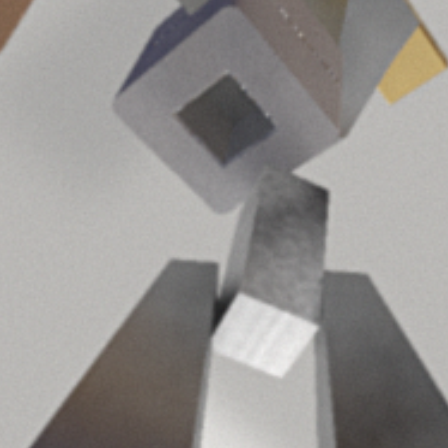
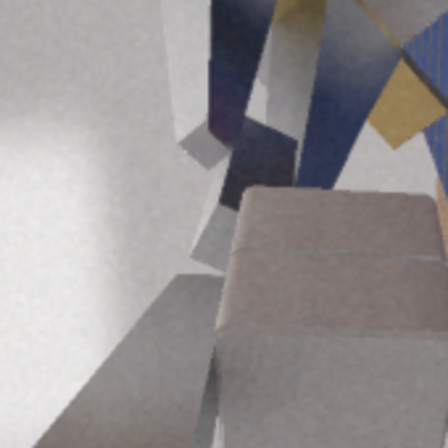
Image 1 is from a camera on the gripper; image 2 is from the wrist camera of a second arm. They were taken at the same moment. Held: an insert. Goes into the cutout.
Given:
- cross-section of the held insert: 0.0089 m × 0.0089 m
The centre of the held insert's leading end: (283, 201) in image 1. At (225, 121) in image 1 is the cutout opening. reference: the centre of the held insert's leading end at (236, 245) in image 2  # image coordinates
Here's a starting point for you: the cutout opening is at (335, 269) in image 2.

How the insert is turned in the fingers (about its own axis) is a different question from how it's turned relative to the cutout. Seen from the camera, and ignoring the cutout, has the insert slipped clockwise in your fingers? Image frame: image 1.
Yes

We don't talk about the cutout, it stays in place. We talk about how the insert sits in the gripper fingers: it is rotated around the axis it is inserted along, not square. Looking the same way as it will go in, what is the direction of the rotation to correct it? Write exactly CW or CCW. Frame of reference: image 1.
CCW

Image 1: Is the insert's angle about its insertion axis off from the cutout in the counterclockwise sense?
Yes.

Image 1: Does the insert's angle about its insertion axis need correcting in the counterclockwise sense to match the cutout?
No.

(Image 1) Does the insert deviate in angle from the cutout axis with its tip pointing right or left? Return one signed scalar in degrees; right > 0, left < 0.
0

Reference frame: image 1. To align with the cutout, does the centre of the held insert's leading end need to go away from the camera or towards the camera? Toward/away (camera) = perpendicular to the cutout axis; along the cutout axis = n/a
towards

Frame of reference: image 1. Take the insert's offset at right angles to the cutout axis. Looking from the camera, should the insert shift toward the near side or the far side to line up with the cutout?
Near side

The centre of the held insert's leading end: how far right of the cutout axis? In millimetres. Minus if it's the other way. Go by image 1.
+9.5

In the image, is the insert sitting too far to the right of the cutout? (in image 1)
Yes

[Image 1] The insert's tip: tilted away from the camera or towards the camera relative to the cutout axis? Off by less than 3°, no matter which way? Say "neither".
neither
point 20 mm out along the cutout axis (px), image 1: (196, 215)
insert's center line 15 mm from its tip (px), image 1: (271, 276)
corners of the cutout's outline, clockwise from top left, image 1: (174, 114), (228, 73), (276, 128), (222, 165)
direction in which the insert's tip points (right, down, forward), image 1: [0.10, -0.64, 0.76]
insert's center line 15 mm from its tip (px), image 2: (250, 184)
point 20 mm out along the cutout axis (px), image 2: (336, 185)
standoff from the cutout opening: 3.7 mm
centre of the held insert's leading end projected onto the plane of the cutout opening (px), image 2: (233, 263)
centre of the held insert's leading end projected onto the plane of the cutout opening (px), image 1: (286, 185)

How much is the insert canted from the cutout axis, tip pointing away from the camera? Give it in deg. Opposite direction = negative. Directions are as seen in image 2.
0
